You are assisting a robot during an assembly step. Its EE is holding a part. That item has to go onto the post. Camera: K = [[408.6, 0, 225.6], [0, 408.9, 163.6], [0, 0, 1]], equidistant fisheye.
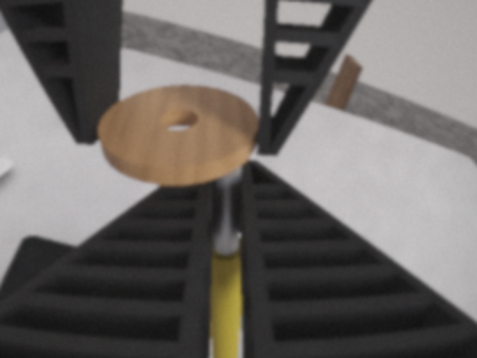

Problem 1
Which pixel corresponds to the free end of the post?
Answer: [226, 168]

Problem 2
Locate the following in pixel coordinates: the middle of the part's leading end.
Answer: [179, 136]

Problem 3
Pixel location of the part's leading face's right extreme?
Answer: [256, 134]

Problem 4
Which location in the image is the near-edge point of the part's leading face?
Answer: [176, 186]

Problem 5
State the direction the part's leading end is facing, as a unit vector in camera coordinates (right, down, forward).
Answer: [-0.01, 0.80, 0.60]

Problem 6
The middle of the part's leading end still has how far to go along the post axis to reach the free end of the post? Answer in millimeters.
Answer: 8.2 mm

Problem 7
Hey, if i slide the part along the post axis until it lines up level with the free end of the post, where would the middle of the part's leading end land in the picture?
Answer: [181, 167]

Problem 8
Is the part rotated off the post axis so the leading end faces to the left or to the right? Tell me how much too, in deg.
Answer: 0.0°

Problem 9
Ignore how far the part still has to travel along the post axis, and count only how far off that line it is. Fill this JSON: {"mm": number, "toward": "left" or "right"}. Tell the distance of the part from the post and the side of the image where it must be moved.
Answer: {"mm": 10.0, "toward": "right"}

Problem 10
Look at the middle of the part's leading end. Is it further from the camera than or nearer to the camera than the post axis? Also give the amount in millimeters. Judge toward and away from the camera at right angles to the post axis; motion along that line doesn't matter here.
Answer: 0.9 mm further
